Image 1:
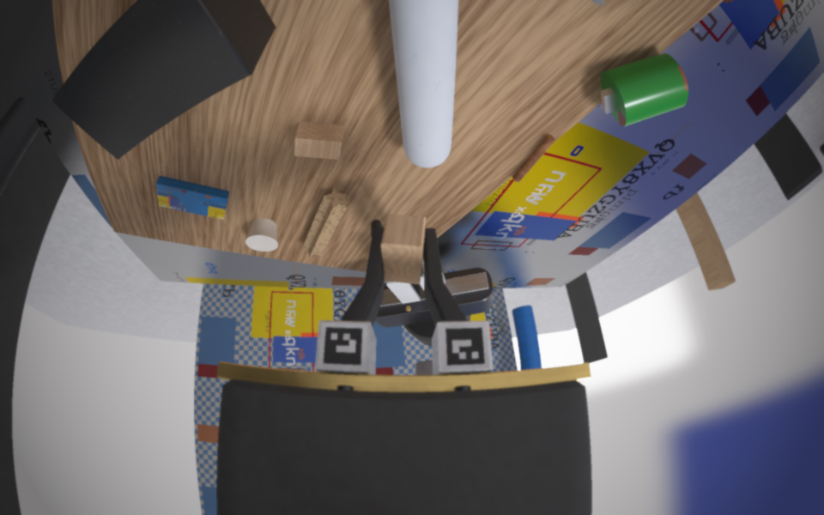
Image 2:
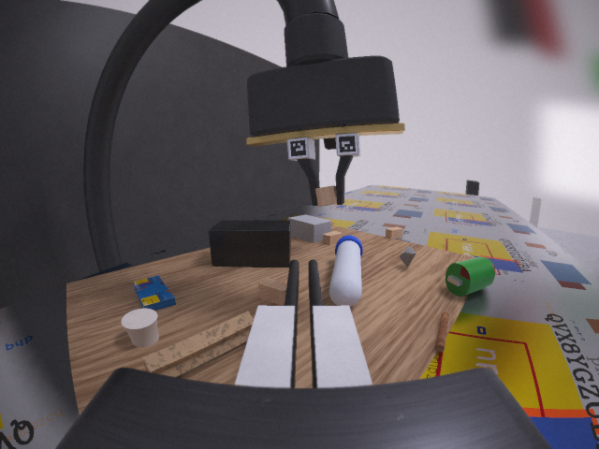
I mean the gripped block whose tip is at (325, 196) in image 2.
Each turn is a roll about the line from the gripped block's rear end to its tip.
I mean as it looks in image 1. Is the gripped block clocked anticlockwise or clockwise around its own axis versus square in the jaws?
clockwise
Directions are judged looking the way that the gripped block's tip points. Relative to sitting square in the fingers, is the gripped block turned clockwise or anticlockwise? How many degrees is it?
6° clockwise
